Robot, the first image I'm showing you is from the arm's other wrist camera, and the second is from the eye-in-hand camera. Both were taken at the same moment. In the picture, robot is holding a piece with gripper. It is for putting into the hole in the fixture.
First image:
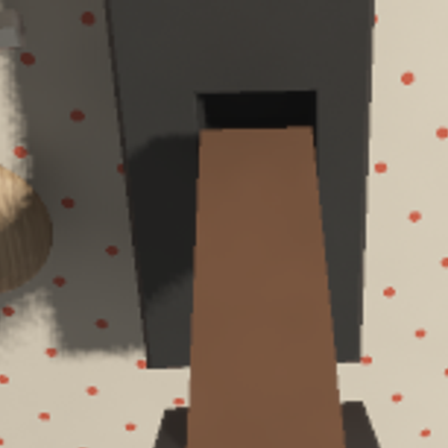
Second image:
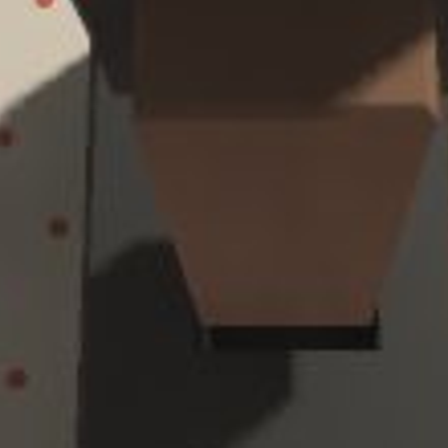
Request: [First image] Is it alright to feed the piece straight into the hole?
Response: Yes. It's lined up and straight, so guide it straight in.
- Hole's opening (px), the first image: (257, 146)
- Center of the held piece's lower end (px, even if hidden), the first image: (257, 174)
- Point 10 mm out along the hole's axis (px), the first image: (258, 169)
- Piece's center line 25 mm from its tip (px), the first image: (259, 240)
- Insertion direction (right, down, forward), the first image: [-0.06, -0.64, 0.77]
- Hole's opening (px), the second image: (286, 260)
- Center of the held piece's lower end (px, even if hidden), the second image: (286, 245)
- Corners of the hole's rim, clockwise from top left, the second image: (199, 174), (373, 174), (376, 349), (196, 349)
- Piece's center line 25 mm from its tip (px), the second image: (285, 205)
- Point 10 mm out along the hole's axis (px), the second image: (286, 247)
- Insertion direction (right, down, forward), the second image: [0.00, 0.30, 0.96]
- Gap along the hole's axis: 11.7 mm
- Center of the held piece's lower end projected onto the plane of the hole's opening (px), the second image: (286, 260)
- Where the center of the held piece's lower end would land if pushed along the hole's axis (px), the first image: (256, 146)
